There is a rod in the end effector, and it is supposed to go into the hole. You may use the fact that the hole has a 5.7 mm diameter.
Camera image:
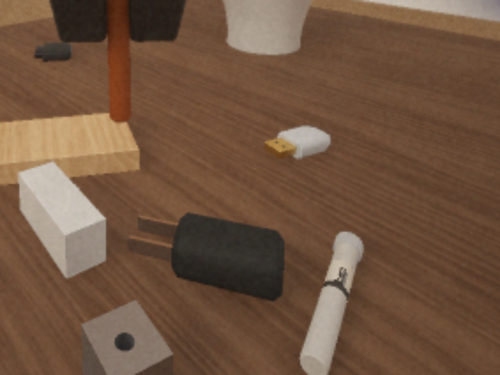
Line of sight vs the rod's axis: 65°
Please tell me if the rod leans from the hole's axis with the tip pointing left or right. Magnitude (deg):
1° right
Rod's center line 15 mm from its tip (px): (119, 60)
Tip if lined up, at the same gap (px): (123, 119)
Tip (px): (120, 119)
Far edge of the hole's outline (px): (124, 332)
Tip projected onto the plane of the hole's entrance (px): (122, 341)
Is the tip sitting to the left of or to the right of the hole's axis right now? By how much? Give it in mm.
0.7 mm left
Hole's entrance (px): (124, 341)
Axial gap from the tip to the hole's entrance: 66.5 mm
